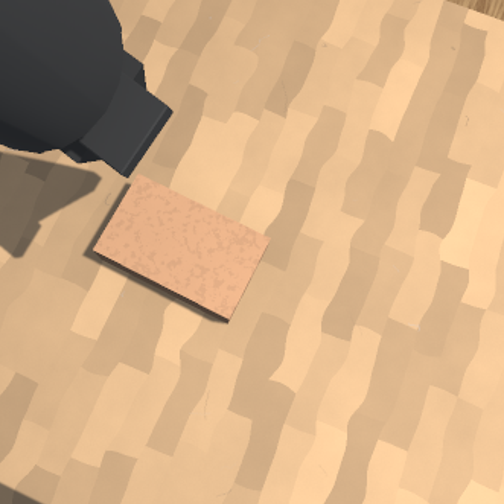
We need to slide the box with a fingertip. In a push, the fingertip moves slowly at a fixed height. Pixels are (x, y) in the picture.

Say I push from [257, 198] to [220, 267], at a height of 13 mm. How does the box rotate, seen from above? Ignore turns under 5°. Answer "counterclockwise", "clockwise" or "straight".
clockwise
